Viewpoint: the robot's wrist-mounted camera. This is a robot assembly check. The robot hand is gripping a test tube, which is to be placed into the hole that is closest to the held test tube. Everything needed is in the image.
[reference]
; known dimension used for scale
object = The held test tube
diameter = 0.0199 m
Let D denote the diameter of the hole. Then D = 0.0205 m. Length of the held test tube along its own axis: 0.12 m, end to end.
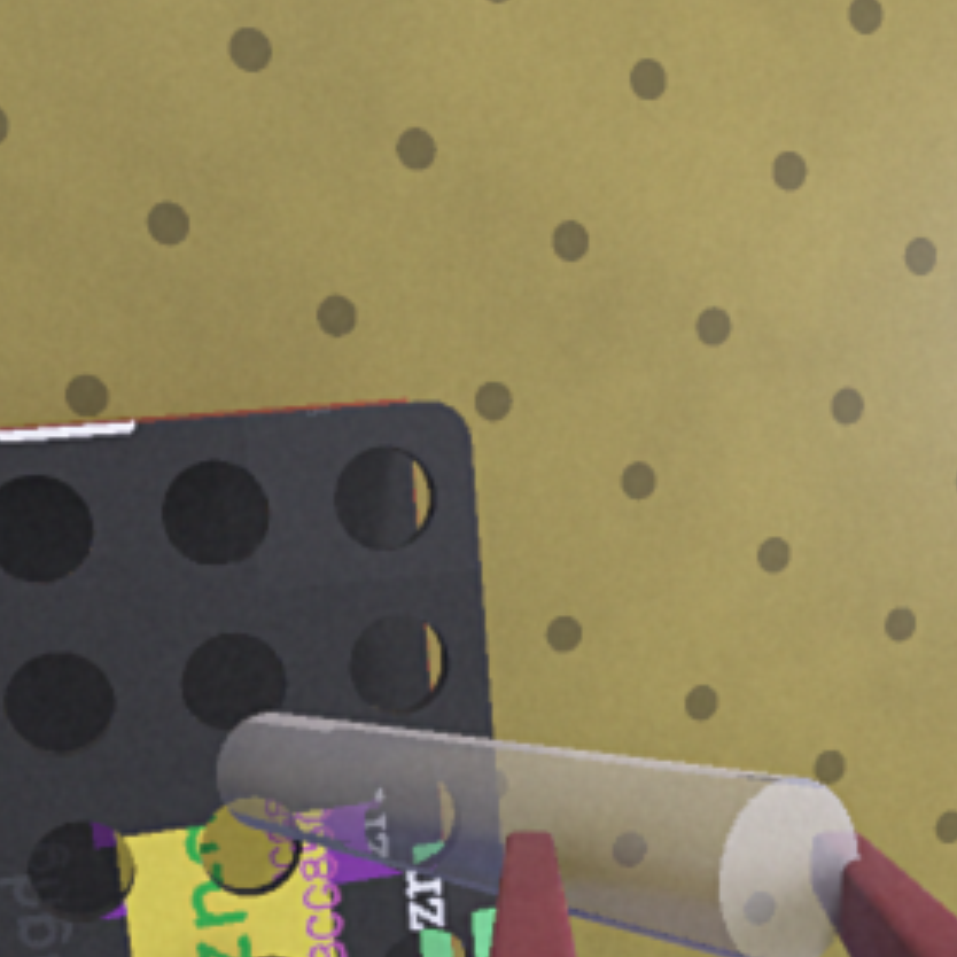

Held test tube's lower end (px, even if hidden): (268, 771)
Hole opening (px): (234, 684)
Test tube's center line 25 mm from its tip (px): (339, 785)
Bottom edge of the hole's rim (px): (235, 735)
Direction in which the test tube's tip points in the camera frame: [-0.55, -0.05, 0.83]
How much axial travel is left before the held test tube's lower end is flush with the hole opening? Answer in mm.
Can't tell exactly from nearly end-on: probably 35 to 65 mm. A look from the side would settle it.
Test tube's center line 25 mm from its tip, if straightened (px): (290, 804)
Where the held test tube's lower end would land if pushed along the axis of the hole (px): (238, 726)
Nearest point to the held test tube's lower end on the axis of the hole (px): (263, 723)
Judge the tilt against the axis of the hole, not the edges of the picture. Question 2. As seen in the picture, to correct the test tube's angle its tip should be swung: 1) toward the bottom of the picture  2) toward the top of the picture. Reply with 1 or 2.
2
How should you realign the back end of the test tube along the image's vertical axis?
Tilt it down
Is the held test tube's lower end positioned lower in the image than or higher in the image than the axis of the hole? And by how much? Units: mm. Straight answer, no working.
8 mm lower
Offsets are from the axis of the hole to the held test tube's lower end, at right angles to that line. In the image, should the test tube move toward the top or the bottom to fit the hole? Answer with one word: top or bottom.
top
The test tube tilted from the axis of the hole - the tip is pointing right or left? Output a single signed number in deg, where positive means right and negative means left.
-18
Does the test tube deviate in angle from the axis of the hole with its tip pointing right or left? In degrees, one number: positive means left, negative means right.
18
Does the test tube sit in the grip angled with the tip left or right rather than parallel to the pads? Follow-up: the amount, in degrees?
34° left
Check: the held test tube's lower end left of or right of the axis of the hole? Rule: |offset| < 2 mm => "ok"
ok
